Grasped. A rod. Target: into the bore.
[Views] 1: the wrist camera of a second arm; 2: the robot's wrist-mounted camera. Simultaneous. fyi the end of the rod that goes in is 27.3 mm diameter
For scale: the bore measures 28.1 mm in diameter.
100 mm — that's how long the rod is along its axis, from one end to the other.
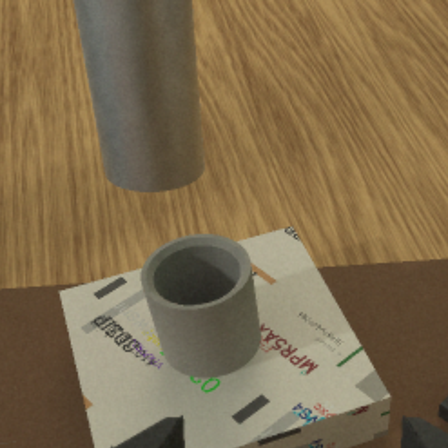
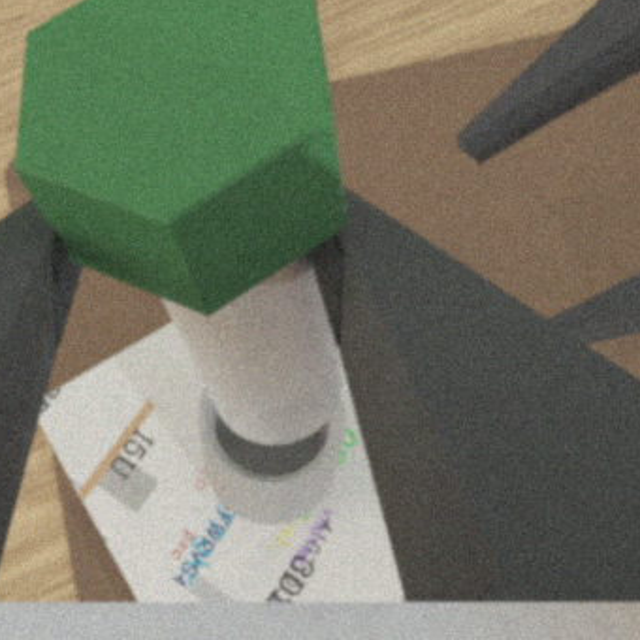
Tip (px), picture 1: (155, 168)
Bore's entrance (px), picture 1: (195, 269)
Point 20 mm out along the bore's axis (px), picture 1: (184, 217)
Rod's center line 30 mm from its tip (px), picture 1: (140, 51)
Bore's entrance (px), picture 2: (271, 415)
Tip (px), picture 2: (276, 381)
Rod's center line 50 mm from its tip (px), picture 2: (234, 262)
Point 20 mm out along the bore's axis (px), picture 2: (273, 385)
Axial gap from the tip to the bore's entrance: 36 mm
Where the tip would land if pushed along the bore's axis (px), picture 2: (273, 437)
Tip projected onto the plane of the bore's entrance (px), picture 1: (180, 268)
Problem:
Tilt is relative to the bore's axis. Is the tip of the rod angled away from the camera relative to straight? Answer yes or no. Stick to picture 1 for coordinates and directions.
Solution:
no
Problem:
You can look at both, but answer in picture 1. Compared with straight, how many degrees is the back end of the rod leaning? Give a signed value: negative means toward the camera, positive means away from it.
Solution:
+7°
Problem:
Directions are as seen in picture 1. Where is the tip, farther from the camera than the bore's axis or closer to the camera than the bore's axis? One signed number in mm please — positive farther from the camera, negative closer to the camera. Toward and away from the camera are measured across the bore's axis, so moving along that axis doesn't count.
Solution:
2
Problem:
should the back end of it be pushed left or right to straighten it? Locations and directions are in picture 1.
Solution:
left
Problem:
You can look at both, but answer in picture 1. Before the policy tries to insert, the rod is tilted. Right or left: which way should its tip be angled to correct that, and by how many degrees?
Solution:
Right, 6 degrees
